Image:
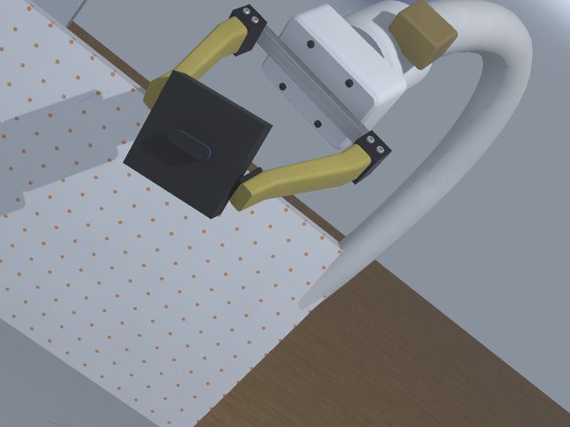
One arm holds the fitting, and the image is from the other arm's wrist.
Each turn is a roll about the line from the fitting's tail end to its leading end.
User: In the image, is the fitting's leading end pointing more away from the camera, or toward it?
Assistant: Toward
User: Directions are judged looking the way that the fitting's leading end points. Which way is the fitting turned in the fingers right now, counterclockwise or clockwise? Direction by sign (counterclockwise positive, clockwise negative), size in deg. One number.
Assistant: -16
